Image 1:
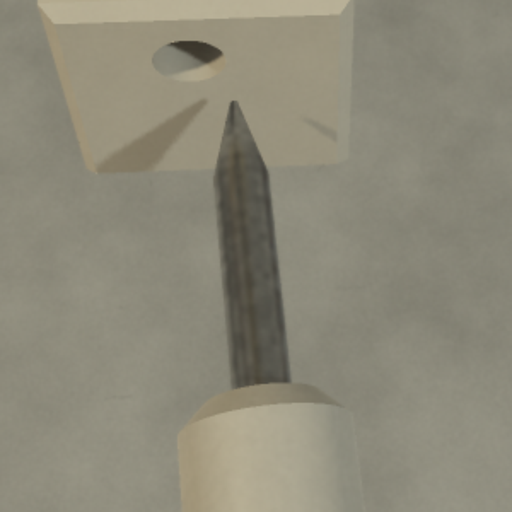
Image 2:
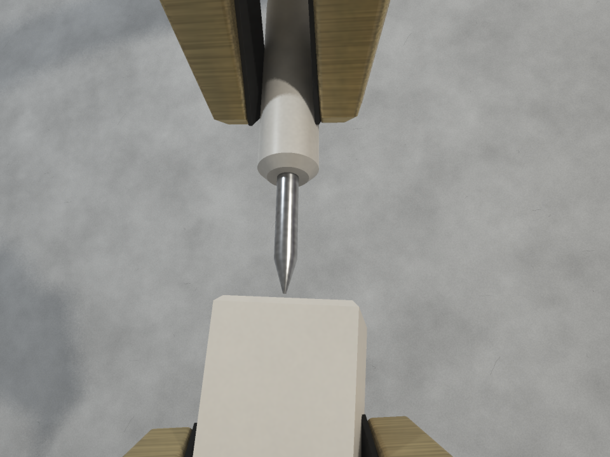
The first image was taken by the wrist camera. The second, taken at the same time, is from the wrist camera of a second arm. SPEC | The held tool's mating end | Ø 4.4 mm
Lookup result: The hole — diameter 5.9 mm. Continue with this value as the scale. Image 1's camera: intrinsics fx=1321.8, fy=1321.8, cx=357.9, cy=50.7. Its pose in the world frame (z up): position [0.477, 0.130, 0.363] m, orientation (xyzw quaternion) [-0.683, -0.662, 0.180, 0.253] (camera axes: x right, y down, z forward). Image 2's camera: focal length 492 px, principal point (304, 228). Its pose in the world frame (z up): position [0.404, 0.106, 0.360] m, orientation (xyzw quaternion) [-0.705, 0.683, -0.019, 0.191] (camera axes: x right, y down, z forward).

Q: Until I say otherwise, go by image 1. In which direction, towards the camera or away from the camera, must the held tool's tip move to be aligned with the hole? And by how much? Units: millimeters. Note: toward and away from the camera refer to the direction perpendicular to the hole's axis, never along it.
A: 3 mm towards
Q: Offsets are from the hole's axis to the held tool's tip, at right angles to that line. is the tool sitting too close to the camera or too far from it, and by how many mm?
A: too far from the camera, 3 mm
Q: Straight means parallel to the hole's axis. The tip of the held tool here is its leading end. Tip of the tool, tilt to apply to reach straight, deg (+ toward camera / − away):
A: -5°
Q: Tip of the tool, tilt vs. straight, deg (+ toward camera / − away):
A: 5°
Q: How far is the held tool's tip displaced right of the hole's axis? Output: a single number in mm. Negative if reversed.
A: 4
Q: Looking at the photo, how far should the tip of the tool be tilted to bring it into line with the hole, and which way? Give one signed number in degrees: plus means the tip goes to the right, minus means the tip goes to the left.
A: 5°
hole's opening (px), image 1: (189, 61)
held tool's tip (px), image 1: (233, 102)
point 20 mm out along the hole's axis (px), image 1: (185, 292)
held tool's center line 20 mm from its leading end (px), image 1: (257, 341)
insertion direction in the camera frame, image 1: [-0.06, -0.83, 0.56]
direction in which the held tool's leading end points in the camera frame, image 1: [-0.13, -0.87, 0.48]
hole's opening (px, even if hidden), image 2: (299, 304)
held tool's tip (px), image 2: (284, 293)
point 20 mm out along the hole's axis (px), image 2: (307, 198)
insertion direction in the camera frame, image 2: [-0.07, 0.95, -0.31]
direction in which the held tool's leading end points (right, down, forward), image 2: [-0.01, 0.91, -0.40]
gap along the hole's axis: 2 mm
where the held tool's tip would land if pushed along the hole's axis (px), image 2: (283, 305)
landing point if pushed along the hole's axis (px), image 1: (233, 78)
